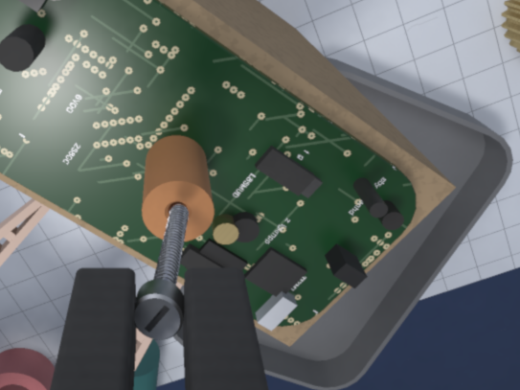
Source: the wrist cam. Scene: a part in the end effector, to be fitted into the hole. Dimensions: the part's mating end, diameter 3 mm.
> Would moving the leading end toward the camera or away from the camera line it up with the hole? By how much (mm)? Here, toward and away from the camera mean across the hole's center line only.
Away, 2.2 mm

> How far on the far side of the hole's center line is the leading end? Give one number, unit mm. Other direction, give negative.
-2.2

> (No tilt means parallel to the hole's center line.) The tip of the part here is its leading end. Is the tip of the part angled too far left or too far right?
Too far right

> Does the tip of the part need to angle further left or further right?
Further left

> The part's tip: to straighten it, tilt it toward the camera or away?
Toward, by 8°.

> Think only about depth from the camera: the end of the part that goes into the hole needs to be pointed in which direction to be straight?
Toward the camera

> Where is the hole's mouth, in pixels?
x=177, y=212

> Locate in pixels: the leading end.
x=179, y=212

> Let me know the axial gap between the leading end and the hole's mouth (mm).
3.1 mm

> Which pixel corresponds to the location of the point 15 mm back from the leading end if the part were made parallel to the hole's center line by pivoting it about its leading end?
x=182, y=283

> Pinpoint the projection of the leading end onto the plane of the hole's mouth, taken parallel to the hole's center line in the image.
x=179, y=201

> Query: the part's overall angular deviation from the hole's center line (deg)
11°
